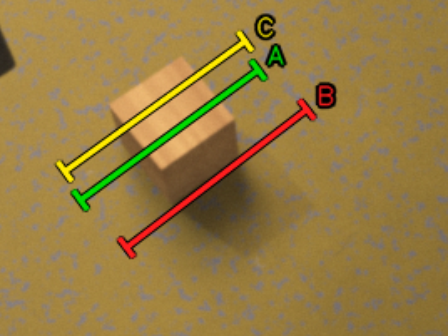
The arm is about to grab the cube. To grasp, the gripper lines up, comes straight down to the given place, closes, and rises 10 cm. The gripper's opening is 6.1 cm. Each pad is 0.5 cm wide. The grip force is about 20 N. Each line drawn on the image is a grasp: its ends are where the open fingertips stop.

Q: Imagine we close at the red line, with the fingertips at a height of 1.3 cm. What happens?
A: The fingers miss it, and close on air.
